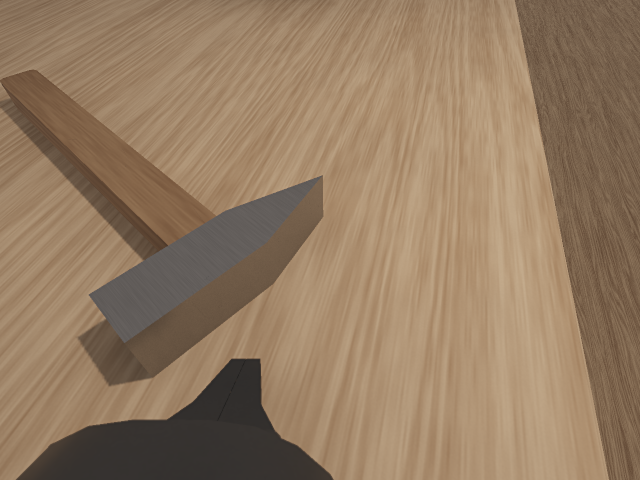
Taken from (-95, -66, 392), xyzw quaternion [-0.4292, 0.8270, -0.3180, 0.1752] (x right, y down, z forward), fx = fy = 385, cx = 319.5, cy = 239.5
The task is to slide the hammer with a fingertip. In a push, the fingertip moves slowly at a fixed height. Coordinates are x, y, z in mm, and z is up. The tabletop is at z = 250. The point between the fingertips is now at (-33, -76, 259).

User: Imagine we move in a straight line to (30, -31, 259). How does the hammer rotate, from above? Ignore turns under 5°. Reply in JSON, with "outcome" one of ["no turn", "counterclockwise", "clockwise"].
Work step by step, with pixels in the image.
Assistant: The push goes from (247, 377) to (76, 315).
In the image, it goes mostly left.
The center of mass is at (196, 249). Projected to the push's height, it's at (198, 256).
The push's line passes below the center of mass.
Pushing left, below the center of mass, turns it clockwise.
Answer: {"outcome": "clockwise"}
